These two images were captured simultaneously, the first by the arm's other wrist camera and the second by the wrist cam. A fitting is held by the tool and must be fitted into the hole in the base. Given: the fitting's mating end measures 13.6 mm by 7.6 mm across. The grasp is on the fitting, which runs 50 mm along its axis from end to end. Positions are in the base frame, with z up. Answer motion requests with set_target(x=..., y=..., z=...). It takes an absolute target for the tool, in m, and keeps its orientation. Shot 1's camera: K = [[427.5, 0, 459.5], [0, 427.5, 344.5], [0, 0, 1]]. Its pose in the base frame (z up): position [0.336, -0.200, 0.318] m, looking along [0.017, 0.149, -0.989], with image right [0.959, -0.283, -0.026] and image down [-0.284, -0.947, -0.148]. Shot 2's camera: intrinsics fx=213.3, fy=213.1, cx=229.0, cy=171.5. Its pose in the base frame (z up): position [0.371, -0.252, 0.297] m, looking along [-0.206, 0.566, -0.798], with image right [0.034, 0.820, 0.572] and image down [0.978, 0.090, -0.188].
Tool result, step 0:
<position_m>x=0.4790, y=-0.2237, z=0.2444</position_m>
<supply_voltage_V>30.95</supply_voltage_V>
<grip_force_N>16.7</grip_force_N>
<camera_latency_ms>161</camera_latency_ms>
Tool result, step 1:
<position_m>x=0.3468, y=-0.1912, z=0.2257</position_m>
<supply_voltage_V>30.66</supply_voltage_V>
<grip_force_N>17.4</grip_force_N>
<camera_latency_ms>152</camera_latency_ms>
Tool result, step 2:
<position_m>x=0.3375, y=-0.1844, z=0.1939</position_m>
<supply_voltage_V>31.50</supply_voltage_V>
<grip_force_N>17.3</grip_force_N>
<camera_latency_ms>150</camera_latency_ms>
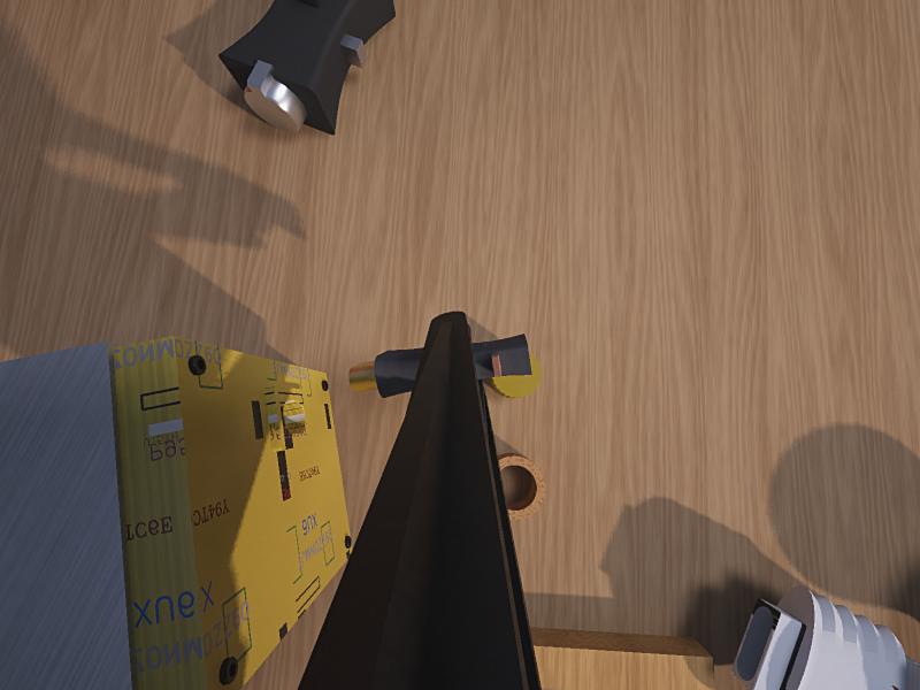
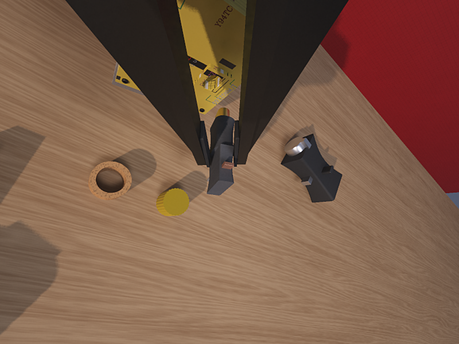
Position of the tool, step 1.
x=0.3468, y=-0.1912, z=0.2257
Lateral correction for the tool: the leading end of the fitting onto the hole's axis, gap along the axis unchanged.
set_target(x=0.3368, y=-0.1921, z=0.1914)
